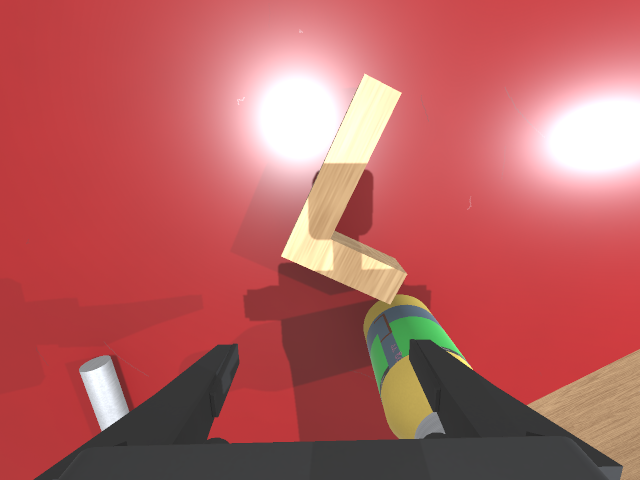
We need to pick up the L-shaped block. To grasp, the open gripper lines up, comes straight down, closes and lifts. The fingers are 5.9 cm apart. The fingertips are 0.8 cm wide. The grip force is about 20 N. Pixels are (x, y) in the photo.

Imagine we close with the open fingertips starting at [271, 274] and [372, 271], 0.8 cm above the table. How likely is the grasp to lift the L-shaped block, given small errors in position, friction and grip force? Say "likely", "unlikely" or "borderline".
unlikely
